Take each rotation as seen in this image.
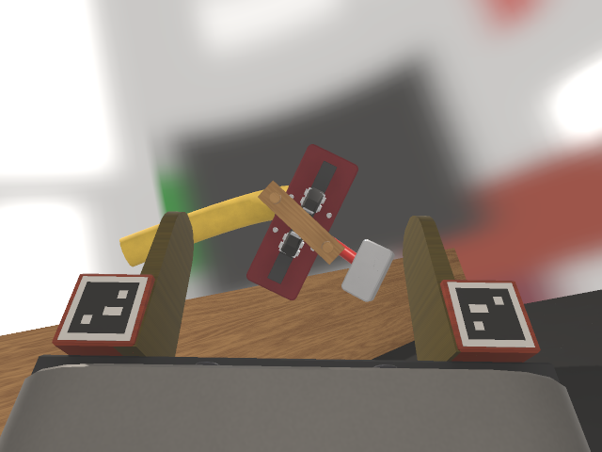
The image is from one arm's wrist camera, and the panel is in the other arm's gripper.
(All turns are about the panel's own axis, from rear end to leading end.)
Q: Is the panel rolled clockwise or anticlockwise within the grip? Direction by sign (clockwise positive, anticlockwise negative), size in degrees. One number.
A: 17.5
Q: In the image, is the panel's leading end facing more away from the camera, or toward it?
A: toward
